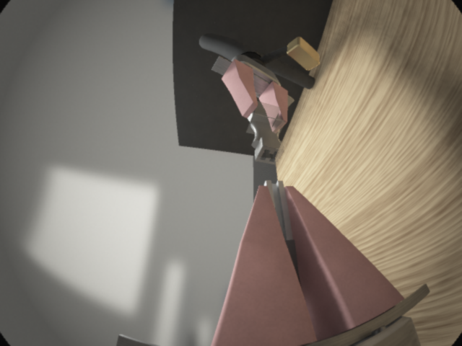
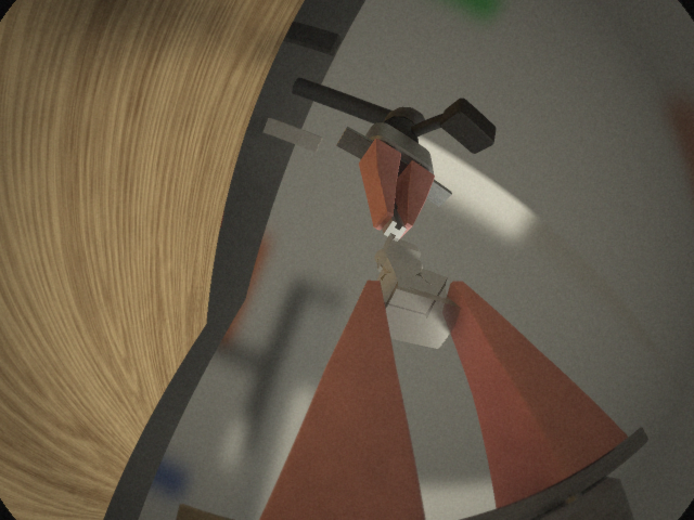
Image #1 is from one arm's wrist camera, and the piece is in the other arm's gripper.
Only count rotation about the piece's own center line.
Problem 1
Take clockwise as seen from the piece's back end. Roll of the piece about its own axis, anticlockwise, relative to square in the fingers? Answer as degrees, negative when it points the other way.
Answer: -17
